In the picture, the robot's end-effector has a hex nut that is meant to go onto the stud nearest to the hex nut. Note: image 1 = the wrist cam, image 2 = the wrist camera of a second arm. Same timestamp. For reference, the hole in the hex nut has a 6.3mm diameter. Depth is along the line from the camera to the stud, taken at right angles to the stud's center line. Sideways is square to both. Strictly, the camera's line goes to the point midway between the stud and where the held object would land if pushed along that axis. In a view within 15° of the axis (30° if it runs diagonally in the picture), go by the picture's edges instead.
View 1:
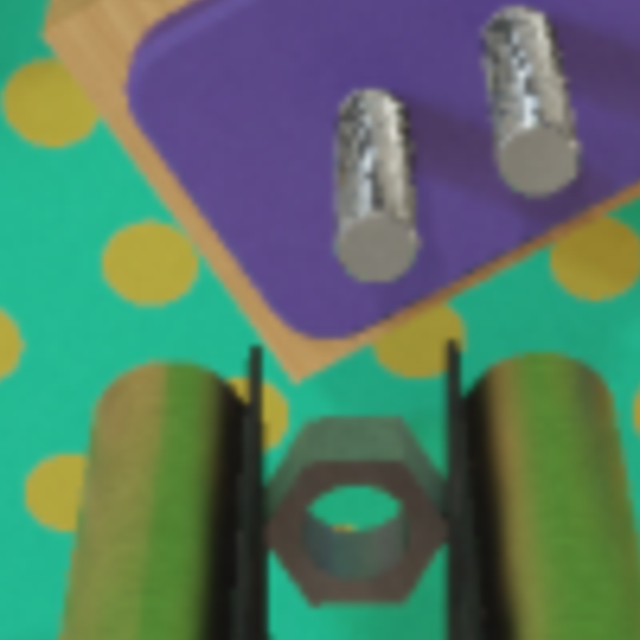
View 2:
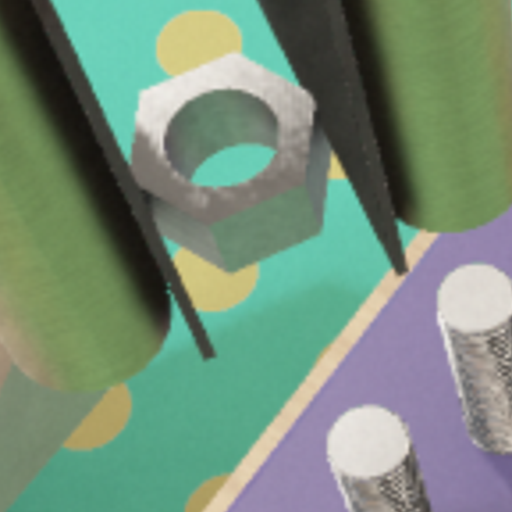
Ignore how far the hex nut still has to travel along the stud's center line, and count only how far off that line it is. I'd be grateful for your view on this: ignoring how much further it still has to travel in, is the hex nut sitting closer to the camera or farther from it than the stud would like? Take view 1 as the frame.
closer

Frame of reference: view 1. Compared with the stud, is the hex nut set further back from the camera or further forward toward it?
Further forward

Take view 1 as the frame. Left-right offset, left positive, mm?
1.7 mm

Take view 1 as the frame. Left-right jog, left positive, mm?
-1.7 mm
